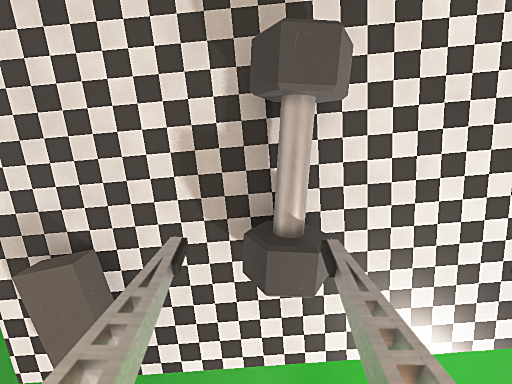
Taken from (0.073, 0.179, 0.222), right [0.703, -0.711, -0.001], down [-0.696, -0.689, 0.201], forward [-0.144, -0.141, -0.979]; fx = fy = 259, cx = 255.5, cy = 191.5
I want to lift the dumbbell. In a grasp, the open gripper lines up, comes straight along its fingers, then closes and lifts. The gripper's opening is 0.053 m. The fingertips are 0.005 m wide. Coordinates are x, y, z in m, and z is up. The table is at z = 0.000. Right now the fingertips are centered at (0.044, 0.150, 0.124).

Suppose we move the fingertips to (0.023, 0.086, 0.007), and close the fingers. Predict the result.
A finger hits the dumbbell on the way in.

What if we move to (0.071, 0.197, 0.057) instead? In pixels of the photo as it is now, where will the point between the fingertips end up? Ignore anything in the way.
(233, 119)

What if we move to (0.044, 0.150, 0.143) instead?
(254, 265)

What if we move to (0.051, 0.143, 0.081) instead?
(273, 211)

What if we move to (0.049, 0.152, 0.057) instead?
(258, 194)

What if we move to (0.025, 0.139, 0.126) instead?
(243, 292)

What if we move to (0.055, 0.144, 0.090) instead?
(278, 210)

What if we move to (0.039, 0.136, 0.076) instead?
(266, 232)

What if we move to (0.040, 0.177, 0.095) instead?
(210, 189)
